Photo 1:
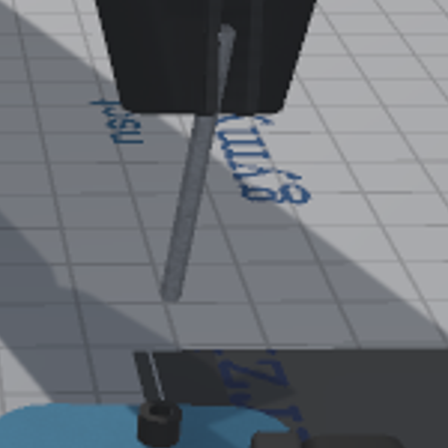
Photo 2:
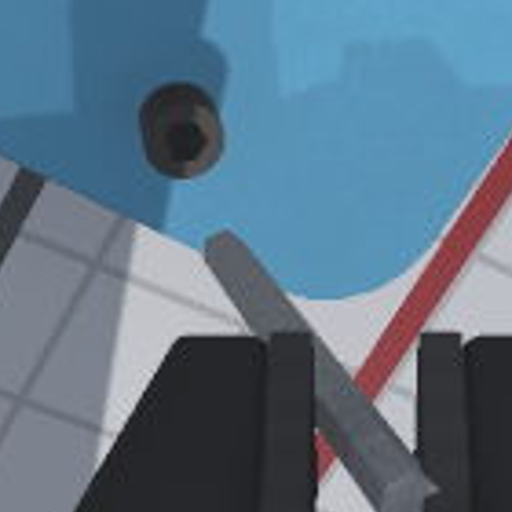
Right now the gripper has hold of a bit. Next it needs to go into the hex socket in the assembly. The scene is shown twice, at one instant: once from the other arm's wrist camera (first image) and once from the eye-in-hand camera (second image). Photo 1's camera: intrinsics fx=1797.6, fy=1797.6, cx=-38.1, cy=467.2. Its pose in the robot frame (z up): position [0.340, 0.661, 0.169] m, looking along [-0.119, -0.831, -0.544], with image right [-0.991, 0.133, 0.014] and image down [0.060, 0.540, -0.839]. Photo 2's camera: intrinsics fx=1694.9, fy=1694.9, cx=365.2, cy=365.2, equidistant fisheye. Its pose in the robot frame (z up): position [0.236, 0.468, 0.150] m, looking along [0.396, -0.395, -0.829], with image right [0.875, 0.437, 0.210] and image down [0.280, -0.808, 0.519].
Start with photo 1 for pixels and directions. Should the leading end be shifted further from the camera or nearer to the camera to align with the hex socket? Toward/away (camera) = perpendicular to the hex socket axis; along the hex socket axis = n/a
further
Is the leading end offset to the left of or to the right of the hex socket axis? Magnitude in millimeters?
0.0 mm
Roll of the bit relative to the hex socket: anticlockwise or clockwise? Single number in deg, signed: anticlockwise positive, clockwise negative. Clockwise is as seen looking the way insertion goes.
+21.6
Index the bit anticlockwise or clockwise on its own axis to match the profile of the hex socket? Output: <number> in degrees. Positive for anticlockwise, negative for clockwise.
-21.6
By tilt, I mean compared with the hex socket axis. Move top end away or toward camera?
away
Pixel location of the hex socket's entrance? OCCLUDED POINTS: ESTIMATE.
(160, 410)
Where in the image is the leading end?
(170, 296)
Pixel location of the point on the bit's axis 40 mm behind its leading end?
(214, 72)
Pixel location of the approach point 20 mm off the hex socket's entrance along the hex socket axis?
(170, 299)
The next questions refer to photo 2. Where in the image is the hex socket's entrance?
(184, 141)
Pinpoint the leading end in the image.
(222, 250)
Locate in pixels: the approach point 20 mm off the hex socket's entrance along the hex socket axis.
(216, 251)
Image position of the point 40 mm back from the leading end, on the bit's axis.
(372, 452)
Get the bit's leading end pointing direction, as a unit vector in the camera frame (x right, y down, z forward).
[-0.27, -0.33, 0.91]
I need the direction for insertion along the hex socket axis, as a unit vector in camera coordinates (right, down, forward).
[-0.21, -0.52, 0.83]
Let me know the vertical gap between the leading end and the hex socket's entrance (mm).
20.8 mm
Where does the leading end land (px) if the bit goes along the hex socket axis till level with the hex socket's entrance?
(189, 136)
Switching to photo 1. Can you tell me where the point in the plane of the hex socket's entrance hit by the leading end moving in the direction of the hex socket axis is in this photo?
(160, 412)
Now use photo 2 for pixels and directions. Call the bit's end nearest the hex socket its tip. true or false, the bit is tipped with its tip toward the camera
false
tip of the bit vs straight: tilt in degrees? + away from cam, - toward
+10.8°
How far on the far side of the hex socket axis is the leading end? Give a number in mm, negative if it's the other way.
-0.3
